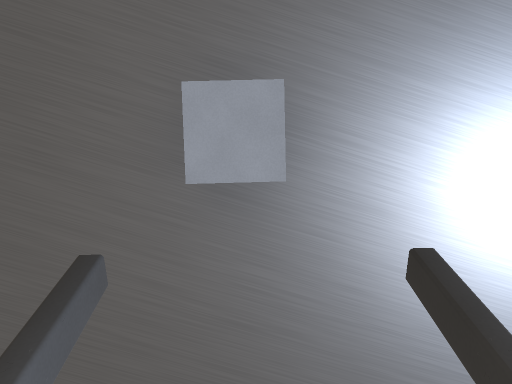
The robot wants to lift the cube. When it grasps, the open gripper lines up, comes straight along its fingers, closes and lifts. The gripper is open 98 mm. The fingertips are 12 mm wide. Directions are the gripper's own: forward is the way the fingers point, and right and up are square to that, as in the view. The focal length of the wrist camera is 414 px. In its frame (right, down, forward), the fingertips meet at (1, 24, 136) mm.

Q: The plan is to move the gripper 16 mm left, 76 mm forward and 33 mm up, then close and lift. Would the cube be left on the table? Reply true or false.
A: false

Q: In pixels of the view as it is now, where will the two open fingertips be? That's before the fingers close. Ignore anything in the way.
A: (114, 125) and (322, 122)
